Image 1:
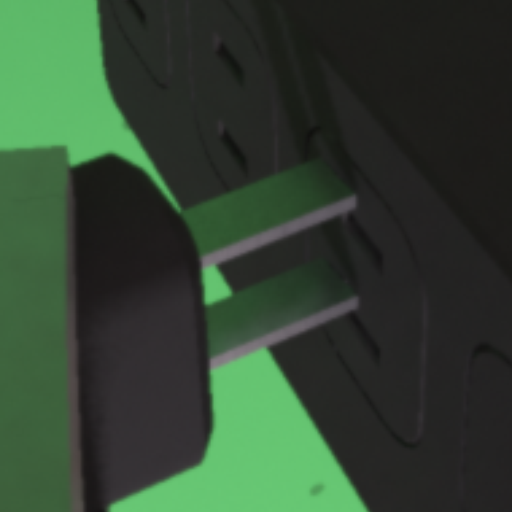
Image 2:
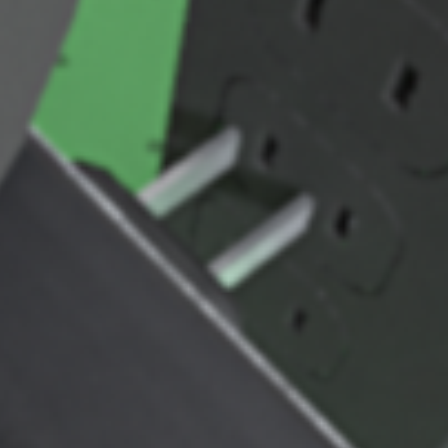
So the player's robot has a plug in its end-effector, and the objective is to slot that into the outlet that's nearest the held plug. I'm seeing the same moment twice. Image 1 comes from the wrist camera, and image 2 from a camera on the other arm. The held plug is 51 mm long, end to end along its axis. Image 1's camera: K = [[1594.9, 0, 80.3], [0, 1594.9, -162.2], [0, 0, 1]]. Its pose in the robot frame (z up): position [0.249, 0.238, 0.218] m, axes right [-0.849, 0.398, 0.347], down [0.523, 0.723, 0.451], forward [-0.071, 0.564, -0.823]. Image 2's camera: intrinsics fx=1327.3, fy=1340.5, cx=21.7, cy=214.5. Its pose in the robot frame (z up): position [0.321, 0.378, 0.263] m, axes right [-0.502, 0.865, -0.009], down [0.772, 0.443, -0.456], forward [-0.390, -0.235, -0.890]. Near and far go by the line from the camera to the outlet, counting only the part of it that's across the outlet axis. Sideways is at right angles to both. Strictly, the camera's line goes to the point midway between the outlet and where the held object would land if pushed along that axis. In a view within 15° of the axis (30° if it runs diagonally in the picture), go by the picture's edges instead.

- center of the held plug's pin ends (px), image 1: x=341, y=231
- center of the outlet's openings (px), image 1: x=361, y=286
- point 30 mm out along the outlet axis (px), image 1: x=72, y=388
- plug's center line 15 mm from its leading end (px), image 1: x=206, y=287
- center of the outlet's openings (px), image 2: x=302, y=187
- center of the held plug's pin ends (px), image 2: x=269, y=176
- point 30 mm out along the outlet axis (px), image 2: x=118, y=335
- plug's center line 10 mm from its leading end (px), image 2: x=212, y=219
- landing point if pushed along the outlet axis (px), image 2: x=272, y=174
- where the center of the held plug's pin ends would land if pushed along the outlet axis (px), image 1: x=345, y=230
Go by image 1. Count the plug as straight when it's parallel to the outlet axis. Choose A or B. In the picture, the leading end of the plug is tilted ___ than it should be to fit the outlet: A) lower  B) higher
B
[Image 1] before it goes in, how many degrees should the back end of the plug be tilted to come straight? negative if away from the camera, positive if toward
-3°
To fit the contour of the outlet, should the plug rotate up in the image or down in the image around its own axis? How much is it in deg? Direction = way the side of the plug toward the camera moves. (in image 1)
3° down
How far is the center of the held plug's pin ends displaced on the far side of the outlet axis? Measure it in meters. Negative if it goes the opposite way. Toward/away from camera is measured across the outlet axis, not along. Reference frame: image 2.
0.0043
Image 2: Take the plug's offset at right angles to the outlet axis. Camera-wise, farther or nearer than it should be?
Farther
